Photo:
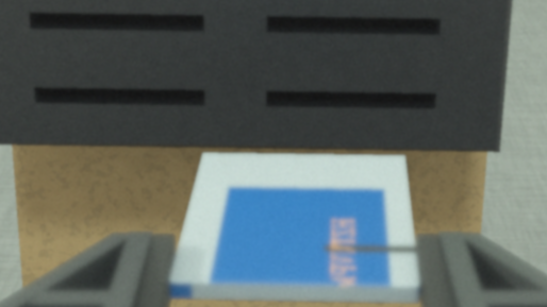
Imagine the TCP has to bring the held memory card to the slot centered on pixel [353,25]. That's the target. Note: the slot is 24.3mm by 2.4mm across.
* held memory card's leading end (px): (303, 161)
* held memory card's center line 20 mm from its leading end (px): (298, 236)
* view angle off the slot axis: 17°
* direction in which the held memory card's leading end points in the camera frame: [0.04, -0.38, 0.92]
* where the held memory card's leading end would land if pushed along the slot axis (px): (302, 75)
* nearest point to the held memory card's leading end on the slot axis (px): (364, 104)
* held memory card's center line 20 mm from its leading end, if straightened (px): (304, 237)
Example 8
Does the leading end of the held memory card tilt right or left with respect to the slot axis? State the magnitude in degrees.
2° right
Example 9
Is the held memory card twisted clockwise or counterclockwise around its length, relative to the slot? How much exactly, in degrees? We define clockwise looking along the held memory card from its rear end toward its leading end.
1° counterclockwise
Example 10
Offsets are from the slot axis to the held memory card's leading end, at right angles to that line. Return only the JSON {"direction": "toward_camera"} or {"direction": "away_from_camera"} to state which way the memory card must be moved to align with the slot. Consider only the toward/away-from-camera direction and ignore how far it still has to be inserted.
{"direction": "toward_camera"}
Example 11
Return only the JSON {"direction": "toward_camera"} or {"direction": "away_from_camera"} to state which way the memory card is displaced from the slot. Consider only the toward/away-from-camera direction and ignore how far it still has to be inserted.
{"direction": "away_from_camera"}
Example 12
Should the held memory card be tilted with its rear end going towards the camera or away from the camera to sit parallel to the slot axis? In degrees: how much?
0°
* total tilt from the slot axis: 2°
